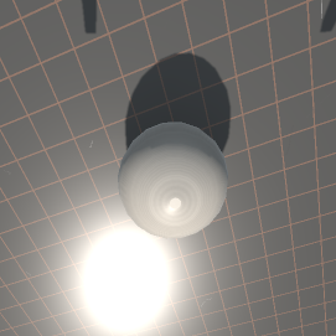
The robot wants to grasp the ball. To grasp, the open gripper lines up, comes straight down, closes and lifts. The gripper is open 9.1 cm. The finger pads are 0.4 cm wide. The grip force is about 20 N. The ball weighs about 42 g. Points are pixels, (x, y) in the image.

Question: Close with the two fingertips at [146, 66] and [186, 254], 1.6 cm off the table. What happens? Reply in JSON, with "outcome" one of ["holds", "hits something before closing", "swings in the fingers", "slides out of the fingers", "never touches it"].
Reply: {"outcome": "holds"}
